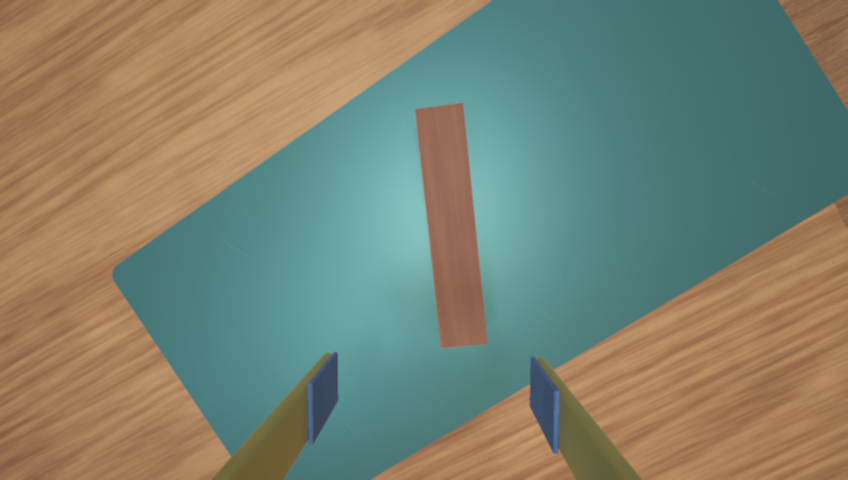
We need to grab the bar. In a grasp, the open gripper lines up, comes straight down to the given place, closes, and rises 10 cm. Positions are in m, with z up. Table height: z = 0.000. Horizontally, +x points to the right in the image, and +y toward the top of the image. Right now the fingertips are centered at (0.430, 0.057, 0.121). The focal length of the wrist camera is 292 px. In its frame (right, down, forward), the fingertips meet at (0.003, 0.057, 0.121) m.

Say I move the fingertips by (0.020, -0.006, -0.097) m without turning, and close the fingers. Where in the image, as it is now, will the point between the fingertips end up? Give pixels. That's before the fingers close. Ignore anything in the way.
(461, 320)

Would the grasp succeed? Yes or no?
Yes

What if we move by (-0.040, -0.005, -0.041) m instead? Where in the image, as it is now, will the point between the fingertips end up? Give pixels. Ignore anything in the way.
(362, 348)

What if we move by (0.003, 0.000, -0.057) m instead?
(439, 330)

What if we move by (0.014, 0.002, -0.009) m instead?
(464, 363)

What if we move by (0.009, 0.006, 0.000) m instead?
(454, 365)

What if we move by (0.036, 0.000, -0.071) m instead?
(490, 323)

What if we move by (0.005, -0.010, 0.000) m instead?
(445, 402)

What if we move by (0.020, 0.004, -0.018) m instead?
(475, 352)
